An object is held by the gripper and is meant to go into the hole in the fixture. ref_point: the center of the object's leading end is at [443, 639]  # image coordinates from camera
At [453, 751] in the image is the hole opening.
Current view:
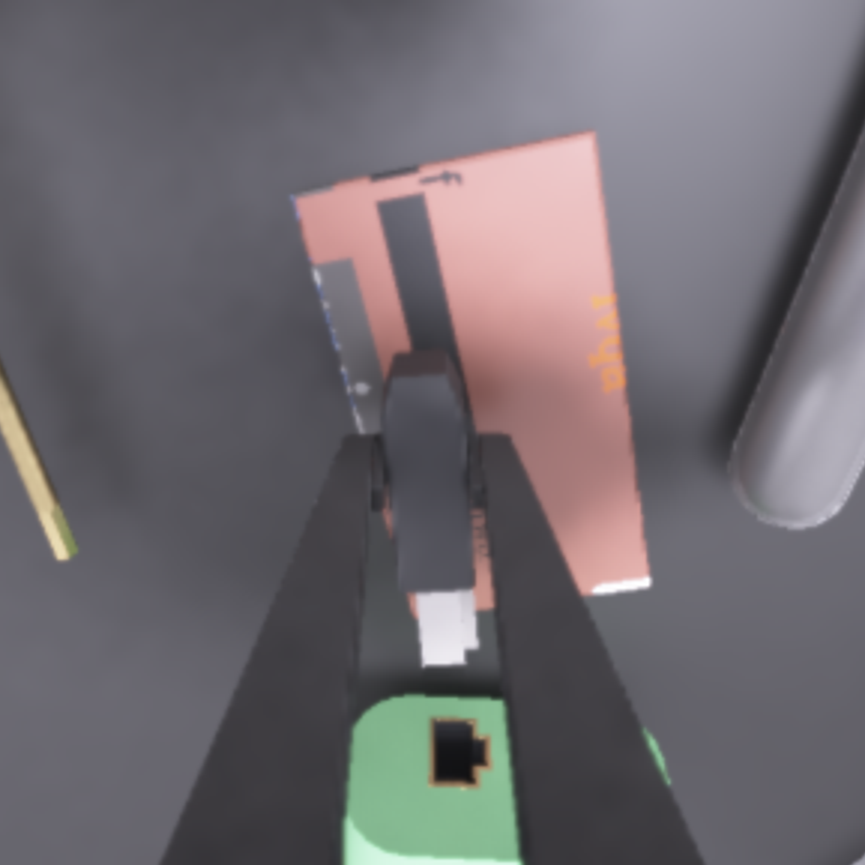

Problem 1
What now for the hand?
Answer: Tilt the object's tail end 7 deg right and 4 deg closer to the camera, pivoting on its tip. Move the object 3 mm right and 3 mm closer to the camera. Then guide it straight in.
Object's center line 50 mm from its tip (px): [419, 365]
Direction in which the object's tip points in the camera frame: [0.08, 0.93, 0.37]
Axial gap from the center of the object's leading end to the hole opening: 23 mm
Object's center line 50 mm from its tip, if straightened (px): [461, 378]
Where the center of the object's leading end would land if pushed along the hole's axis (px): [437, 732]
